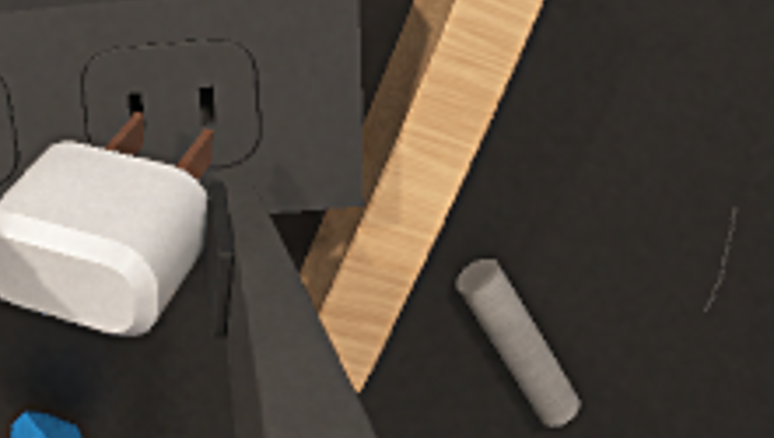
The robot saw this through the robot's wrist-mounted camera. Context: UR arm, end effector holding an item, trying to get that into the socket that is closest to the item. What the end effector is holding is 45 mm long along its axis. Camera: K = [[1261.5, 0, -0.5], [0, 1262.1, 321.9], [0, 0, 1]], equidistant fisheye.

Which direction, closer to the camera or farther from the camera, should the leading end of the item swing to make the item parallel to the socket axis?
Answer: farther
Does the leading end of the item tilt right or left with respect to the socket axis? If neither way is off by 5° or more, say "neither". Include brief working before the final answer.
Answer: Leading end at (174, 135)
30 mm back along its center line: (100, 228)
If it were straight, that would be at (181, 217)
The difference has a component of 82.6 px left
At about 6.56 px/mm, that's 82.6 / 6.56 = 12.6 mm
Its rear end leans asin(12.6 / 30) = 25° that way, so its leading end points right
Answer: right
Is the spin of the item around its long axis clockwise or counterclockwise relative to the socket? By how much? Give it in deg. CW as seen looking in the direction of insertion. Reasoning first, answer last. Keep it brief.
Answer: Across its leading end, its midline runs from (136, 126) to (213, 145)
Matched to the socket, that would run from (137, 131) to (213, 140)
So it's rolled about 7° clockwise
Answer: 7° clockwise
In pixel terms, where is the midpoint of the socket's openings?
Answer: (171, 109)
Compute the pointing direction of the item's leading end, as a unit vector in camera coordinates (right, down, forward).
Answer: [0.48, -0.59, 0.65]
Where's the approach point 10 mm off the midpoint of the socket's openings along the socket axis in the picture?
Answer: (174, 132)
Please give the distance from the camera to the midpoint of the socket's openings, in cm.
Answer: 22.5 cm
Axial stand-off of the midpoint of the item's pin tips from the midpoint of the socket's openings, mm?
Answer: 9.1 mm
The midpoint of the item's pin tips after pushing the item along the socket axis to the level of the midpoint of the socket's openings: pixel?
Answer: (172, 114)
